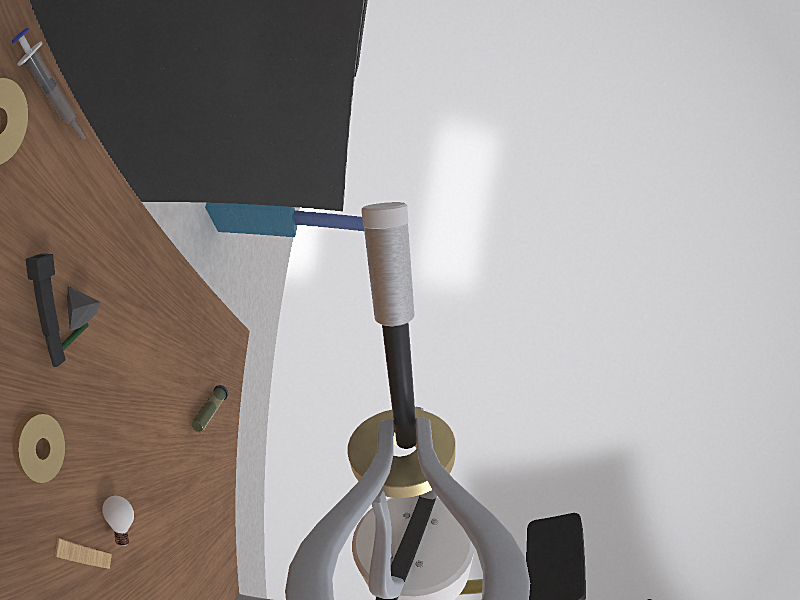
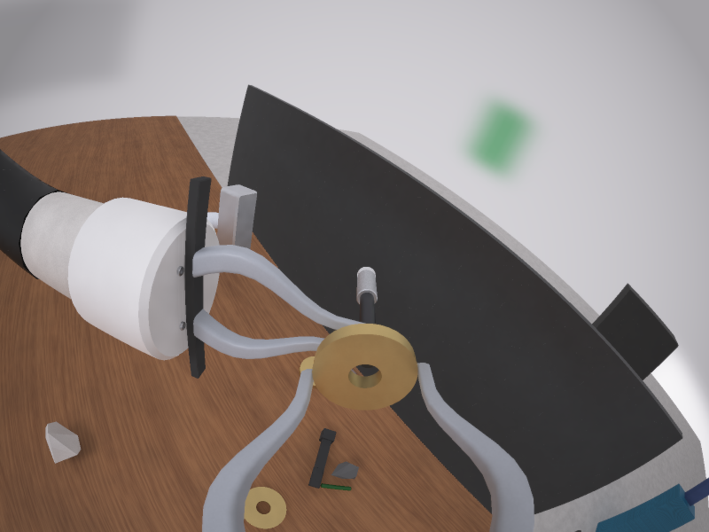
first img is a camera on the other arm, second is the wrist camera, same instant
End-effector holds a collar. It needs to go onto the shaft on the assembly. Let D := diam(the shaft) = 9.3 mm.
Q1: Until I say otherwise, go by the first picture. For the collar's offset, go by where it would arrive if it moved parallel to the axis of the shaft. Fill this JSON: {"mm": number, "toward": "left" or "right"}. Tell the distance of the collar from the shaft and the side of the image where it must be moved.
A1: {"mm": 2.7, "toward": "right"}

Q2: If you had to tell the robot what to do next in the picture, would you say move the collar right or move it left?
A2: I'd say move it right.

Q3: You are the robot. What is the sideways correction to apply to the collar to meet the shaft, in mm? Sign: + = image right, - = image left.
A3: +2.7 mm
